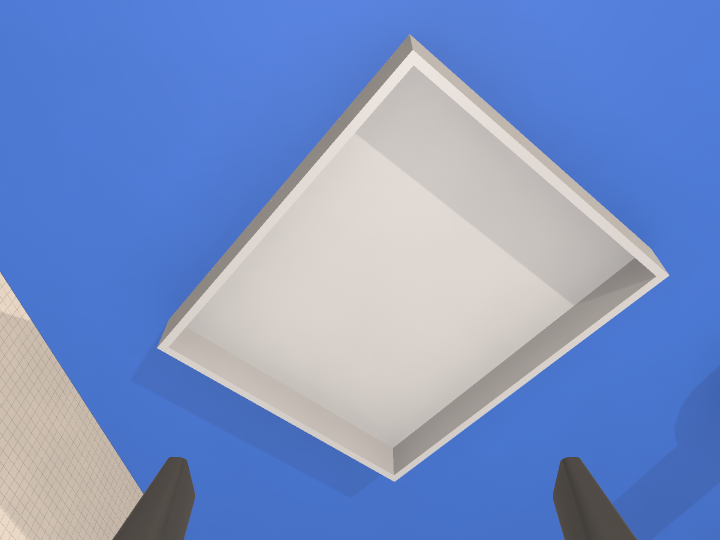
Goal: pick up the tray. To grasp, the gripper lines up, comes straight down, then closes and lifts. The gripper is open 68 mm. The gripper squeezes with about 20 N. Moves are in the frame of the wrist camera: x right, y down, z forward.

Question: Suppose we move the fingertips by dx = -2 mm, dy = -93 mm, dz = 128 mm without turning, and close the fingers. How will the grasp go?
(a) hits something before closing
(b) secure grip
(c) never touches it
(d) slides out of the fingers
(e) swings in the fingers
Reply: c
